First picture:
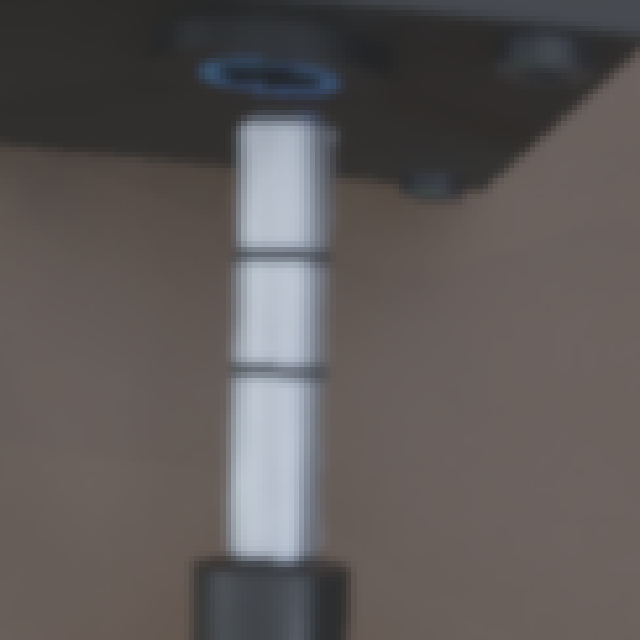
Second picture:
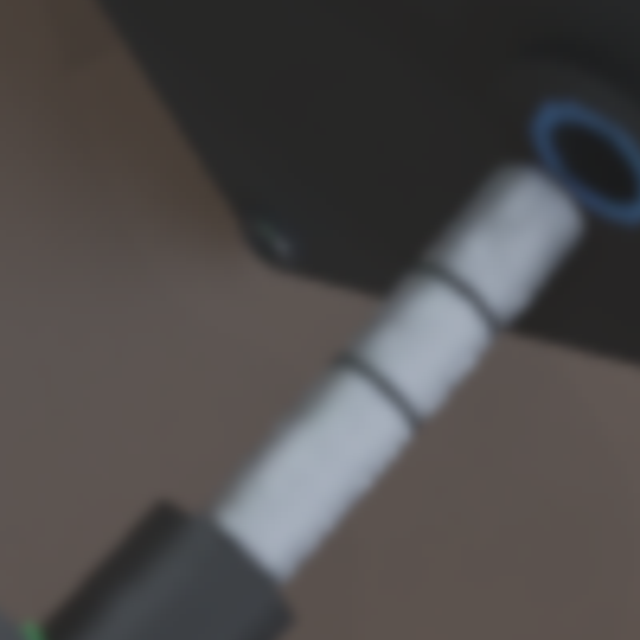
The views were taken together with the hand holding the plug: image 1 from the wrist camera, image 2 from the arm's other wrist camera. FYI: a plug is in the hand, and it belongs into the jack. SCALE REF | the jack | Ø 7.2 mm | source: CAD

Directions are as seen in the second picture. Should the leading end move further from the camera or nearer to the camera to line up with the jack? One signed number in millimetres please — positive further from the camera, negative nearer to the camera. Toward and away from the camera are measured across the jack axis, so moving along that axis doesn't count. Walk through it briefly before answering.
The second picture: leading end at [548, 192], jack at [596, 163]
The first picture: leading end at [287, 115], jack at [270, 77]
Let g be the gap along the axis, d the offset away from the second picture's camera, and s the offset to the right in the second picture
s ≈ -1.0 mm
In the second picture it looks 3.3 mm out along the axis: 0.87 g + 0.5 d = 3.3
In the first picture it looks 1.4 mm across the axis (right is positive): 0.61 d + 0.79 s = 1.4
Solving: g = 1.7 mm, d = 3.6 mm
Answer: -3.6

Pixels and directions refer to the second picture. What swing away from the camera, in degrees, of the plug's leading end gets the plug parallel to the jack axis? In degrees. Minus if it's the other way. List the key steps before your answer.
Leading end at [548, 192]
30 mm back along its center line: [225, 562]
If it were straight, that would be at [222, 548]
The difference has a component of 10.0 px further from the camera
At about 4.43 px/mm, that's 10.0 / 4.43 = 2.3 mm
Its back end leans asin(2.3 / 30) = 4° that way, so its leading end points nearer to the camera
Answer: 4

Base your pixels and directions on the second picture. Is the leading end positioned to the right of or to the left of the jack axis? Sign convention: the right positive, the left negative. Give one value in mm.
-1.0
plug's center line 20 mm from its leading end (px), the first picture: [277, 415]
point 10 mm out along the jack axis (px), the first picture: [255, 229]
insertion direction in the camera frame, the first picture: [0.10, -0.98, 0.15]
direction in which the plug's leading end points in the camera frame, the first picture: [0.03, -0.99, 0.11]
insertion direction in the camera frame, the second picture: [0.69, -0.62, 0.37]
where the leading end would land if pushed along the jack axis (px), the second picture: [564, 174]
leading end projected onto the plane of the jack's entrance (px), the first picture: [290, 90]

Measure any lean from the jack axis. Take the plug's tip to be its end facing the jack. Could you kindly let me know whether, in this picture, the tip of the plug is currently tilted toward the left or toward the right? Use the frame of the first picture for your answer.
The tip is tilted toward the left.

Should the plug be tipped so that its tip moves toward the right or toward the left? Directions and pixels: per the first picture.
Its tip should move toward the right.
